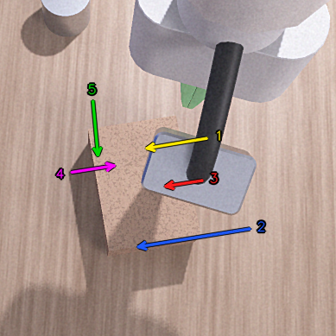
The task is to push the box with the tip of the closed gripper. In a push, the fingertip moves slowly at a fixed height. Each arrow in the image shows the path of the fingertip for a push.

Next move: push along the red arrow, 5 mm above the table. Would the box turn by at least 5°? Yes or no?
No
